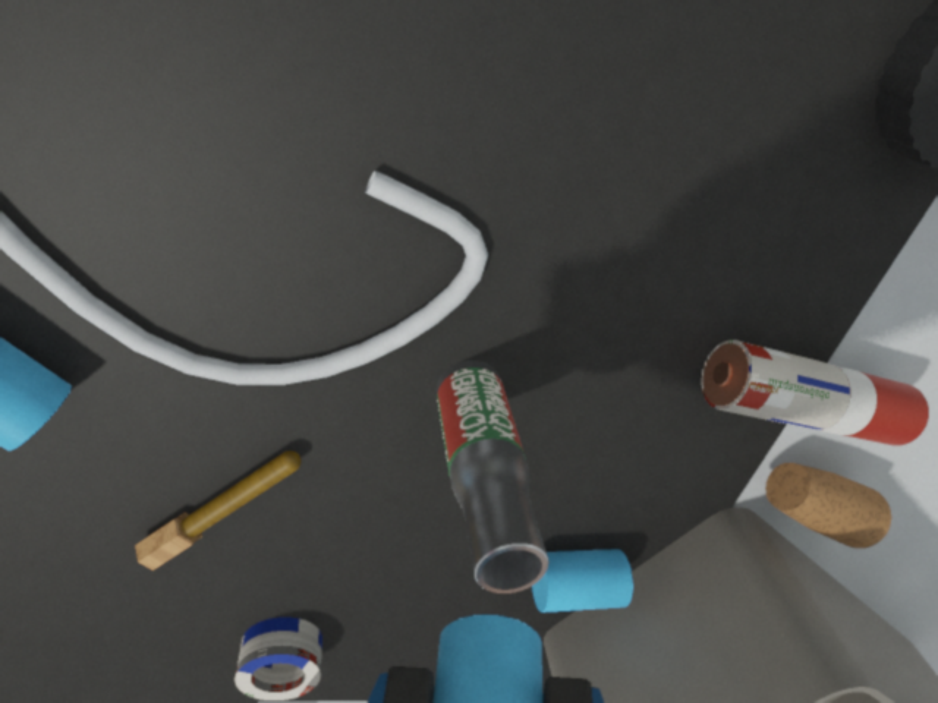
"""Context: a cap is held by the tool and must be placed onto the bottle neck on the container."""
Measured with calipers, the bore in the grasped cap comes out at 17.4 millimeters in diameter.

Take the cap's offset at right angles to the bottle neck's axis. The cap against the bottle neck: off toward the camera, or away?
away
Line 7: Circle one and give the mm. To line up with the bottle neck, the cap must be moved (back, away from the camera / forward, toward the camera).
Forward, toward the camera, 6.3 mm
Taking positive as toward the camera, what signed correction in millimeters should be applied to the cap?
+6.3 mm
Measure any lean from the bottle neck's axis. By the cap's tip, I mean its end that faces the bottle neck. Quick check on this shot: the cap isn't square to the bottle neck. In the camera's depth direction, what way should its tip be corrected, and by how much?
Away from the camera, 2°
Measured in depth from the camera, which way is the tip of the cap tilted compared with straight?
Toward the camera
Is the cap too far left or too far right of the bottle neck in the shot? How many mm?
Left, 7.3 mm
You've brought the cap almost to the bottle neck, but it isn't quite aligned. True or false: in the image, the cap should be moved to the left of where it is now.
False
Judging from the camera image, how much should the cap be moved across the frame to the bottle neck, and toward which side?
7.3 mm toward the right
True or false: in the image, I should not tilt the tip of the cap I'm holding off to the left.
False
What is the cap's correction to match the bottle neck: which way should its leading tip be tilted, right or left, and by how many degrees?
Left, 12 degrees
